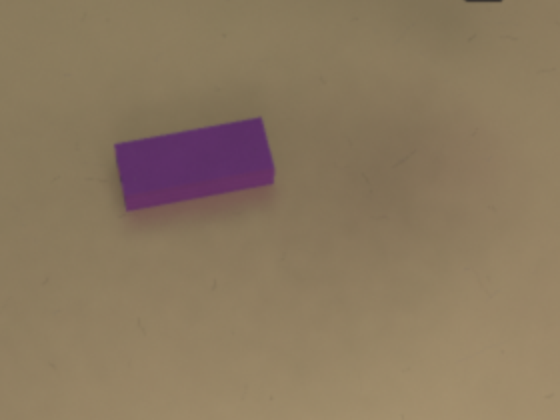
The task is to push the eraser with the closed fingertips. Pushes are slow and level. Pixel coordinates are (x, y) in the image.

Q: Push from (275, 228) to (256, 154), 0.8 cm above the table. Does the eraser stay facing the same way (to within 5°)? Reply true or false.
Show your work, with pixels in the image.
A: In the image, it goes mostly up.
The center of mass is at (194, 164).
The push's line passes right of the center of mass.
Pushing up, right of the center of mass, turns it counterclockwise.
Answer: false
